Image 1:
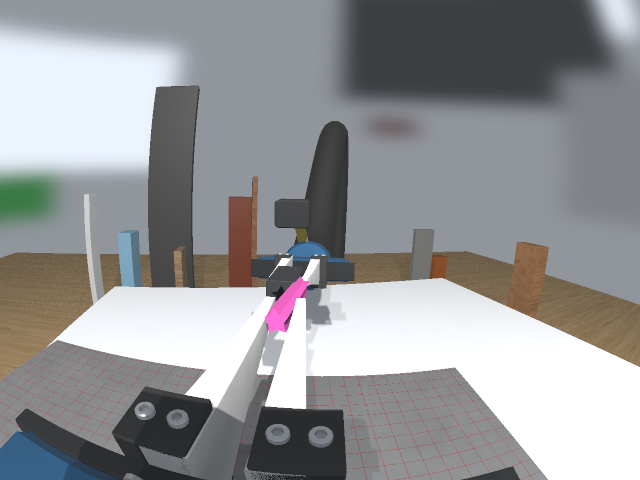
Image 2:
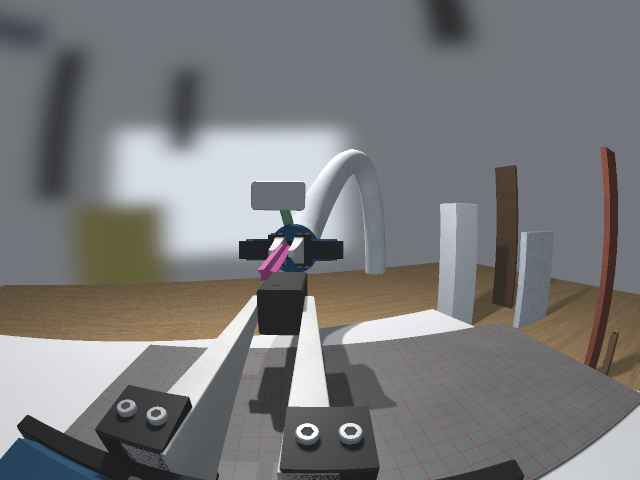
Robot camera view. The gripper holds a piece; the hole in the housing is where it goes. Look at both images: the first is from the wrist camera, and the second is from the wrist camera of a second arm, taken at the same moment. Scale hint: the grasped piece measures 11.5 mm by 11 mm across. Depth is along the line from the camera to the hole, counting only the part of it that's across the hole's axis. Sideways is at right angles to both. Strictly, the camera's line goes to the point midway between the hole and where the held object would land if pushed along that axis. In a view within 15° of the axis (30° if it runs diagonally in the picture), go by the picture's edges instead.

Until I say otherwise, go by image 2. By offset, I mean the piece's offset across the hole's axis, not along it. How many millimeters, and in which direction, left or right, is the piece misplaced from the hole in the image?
13.7 mm, left
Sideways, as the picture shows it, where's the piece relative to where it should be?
Too far left
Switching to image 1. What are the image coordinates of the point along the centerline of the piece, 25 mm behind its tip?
(295, 293)
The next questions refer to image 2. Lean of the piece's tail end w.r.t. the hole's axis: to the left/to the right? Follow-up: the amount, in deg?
1.9° right
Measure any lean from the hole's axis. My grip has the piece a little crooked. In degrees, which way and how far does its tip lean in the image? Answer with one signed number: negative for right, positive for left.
1.9°
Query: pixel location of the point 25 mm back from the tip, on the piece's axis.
(274, 263)
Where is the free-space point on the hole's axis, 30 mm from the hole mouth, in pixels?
(294, 279)
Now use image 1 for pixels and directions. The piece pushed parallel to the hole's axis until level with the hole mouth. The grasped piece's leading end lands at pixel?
(301, 284)
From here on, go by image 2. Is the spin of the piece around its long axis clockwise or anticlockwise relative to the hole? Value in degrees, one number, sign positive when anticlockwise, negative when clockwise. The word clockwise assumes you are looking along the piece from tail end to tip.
8.5
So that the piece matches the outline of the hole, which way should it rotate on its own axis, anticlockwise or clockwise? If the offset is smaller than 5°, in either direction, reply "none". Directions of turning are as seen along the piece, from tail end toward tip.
clockwise
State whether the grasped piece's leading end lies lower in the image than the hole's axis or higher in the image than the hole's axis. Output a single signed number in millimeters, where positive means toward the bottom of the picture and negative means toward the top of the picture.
-9.1
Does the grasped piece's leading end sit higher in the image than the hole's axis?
yes
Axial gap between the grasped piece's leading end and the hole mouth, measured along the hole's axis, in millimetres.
0.8 mm
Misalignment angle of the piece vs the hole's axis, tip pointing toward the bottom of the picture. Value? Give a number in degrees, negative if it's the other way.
5.5
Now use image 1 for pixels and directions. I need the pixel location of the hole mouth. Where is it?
(281, 296)
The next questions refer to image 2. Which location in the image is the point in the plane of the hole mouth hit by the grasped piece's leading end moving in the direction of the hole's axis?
(266, 274)
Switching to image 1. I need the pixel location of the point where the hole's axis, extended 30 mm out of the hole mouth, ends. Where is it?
(272, 313)
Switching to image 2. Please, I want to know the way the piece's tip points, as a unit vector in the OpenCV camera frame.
[-0.03, 0.18, -0.98]
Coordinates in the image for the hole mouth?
(289, 290)
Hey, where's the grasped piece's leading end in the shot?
(266, 274)
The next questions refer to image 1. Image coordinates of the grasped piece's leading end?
(301, 285)
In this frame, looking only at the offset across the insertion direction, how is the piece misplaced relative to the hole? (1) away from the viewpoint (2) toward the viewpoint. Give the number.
2
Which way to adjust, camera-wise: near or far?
Far.
